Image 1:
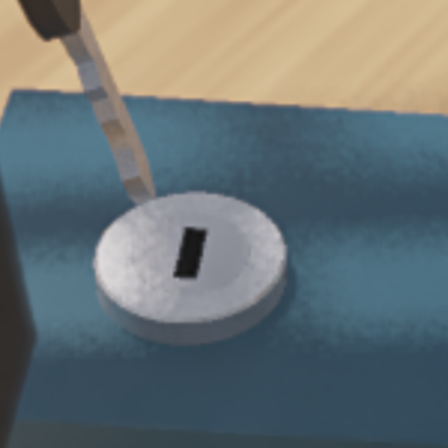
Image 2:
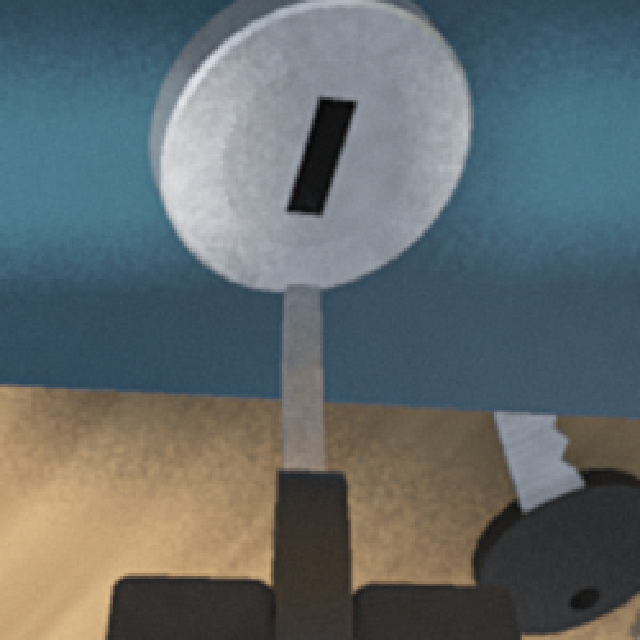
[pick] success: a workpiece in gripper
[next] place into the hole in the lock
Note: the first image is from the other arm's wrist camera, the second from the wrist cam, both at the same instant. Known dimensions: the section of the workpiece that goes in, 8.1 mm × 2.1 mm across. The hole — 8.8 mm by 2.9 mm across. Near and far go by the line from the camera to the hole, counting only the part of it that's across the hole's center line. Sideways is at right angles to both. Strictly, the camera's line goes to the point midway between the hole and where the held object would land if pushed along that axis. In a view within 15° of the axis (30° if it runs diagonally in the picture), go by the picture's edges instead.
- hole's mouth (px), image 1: [190, 253]
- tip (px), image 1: [145, 195]
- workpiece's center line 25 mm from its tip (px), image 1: [69, 18]
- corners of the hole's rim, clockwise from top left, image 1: [184, 227], [208, 228], [197, 279], [172, 278]
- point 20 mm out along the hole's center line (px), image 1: [185, 121]
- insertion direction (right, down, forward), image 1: [-0.07, 0.81, 0.58]
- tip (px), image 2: [300, 315]
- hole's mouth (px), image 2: [320, 157]
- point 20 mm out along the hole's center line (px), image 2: [413, 322]
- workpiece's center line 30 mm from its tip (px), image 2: [301, 629]
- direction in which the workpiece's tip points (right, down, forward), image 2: [0.03, -0.65, 0.76]
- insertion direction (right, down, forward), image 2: [-0.24, -0.68, 0.69]
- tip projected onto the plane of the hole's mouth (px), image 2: [250, 212]
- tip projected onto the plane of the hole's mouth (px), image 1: [150, 278]
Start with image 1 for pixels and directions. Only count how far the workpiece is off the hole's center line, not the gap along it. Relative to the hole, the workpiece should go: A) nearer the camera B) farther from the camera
B
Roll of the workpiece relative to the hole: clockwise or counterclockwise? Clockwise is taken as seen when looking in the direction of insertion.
counterclockwise
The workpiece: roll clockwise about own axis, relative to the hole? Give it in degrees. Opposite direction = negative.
-13
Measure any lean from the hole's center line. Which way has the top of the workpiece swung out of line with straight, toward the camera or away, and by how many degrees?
Away from the camera, 3°
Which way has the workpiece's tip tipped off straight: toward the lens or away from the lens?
Toward the lens, by 3°.
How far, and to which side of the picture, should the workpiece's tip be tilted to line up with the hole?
16° to the left
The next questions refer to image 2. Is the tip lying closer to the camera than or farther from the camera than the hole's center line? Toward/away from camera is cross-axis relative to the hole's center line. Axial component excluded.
farther
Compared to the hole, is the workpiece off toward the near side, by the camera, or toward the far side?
Toward the far side, 1 mm.
